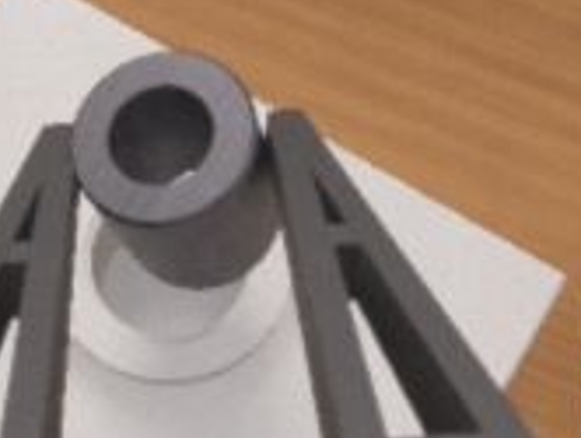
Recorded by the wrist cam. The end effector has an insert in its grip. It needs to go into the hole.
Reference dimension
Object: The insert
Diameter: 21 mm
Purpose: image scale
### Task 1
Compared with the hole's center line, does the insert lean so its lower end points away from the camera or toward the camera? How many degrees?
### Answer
Toward, 2 degrees
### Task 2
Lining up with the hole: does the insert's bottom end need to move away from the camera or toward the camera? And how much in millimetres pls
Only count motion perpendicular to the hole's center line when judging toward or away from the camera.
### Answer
Toward, 1.4 mm
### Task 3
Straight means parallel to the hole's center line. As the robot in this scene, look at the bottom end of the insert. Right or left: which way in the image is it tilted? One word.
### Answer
right
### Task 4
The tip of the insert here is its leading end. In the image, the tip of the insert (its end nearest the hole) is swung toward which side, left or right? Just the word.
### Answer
right
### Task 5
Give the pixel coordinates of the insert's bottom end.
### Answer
(201, 212)
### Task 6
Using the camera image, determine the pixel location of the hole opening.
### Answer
(168, 256)
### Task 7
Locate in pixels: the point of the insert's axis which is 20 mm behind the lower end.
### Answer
(168, 150)
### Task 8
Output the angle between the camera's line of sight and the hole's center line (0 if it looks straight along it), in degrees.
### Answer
16 degrees
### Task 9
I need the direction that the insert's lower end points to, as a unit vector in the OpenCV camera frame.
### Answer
[0.24, 0.34, 0.91]
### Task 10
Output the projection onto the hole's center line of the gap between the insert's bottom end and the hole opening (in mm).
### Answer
15.0 mm
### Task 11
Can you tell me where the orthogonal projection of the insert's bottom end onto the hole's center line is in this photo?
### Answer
(165, 224)
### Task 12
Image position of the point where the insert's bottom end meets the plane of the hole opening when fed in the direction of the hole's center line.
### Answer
(200, 246)
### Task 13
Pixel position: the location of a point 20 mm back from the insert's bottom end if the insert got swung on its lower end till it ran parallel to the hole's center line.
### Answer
(202, 153)
